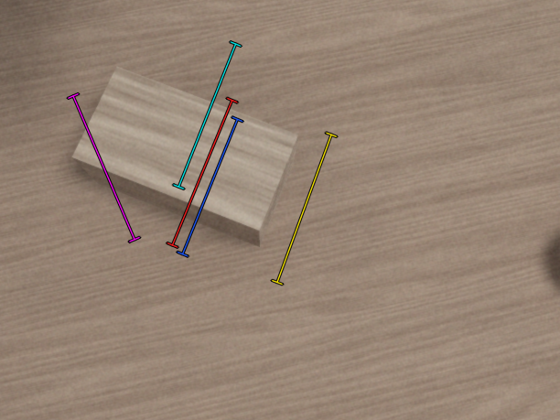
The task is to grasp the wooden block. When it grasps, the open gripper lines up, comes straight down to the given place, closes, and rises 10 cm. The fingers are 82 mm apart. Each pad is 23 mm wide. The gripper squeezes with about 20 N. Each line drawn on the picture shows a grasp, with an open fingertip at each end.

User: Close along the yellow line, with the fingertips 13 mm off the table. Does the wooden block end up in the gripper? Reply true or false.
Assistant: false
